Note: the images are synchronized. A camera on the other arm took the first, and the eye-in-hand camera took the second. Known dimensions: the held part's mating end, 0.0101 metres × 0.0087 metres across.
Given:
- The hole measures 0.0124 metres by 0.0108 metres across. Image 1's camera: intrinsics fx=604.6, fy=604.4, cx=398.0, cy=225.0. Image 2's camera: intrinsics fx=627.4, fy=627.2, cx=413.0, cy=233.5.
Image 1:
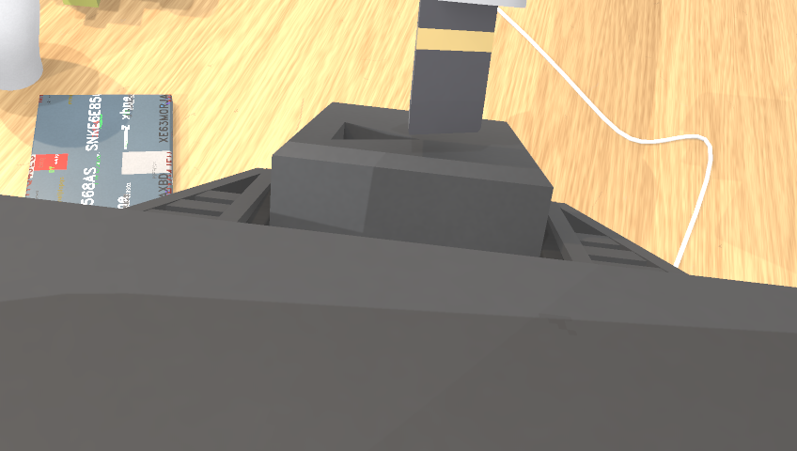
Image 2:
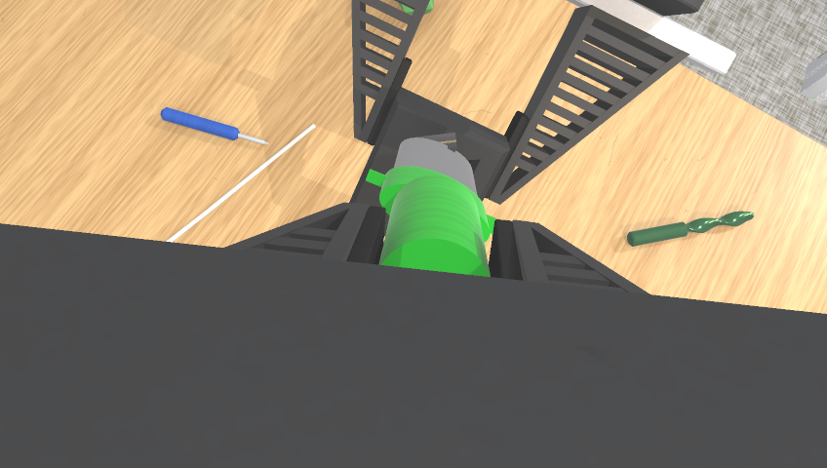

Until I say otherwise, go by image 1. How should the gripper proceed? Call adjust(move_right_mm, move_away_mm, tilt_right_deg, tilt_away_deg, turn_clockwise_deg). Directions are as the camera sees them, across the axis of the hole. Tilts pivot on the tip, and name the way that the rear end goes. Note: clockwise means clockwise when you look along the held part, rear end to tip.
adjust(-8.2, 5.4, 1, 2, 2)

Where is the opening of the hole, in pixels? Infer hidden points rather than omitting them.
(365, 133)

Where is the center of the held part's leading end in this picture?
(432, 127)

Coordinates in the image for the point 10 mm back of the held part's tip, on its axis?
(441, 41)

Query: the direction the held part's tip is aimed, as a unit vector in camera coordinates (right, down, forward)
[-0.09, 0.93, 0.37]

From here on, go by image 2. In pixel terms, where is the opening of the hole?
(457, 174)

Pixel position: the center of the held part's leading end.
(436, 145)

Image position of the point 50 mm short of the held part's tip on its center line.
(435, 207)

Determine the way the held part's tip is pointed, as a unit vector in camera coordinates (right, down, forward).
[0.04, -0.35, 0.94]

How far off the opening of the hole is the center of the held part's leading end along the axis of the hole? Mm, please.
2.6 mm

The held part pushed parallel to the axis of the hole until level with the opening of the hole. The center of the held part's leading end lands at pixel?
(436, 143)

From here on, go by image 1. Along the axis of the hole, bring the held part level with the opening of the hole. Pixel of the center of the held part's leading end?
(429, 148)
